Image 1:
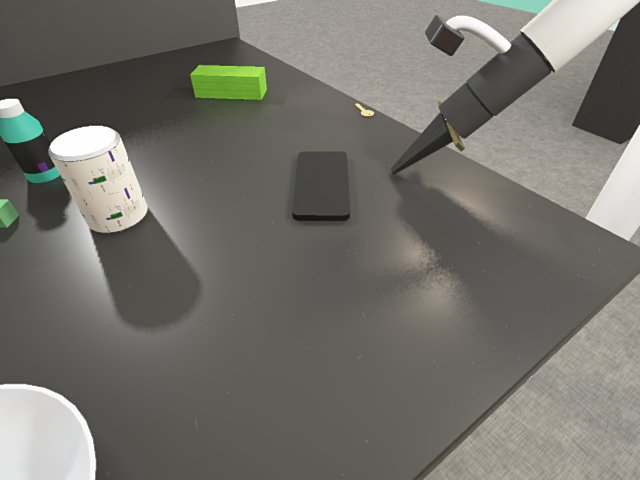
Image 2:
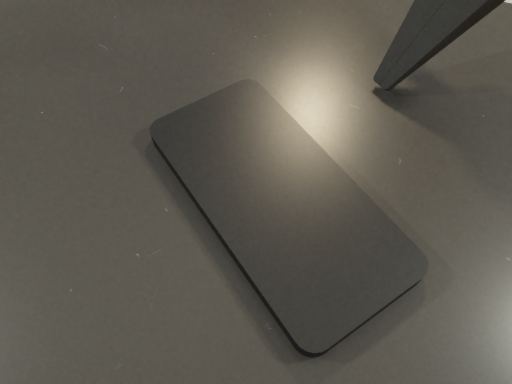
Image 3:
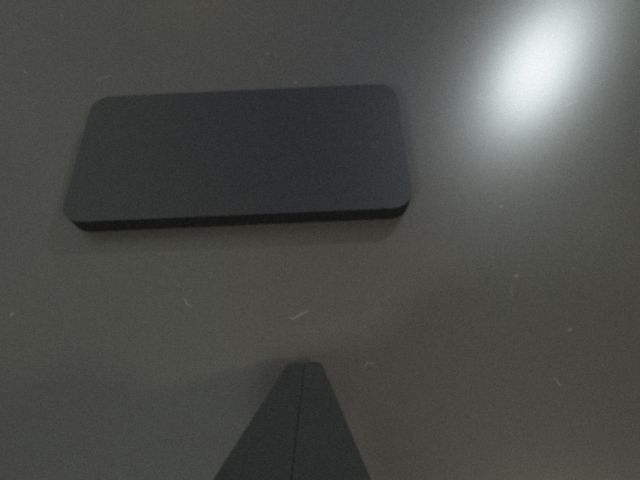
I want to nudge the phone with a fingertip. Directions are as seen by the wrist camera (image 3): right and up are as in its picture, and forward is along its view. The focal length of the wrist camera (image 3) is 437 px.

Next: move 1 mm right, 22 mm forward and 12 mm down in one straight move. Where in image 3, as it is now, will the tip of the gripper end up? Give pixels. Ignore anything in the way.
(308, 378)

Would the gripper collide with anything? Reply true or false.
true

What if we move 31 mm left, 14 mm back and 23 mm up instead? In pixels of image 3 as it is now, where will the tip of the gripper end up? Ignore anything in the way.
(212, 311)
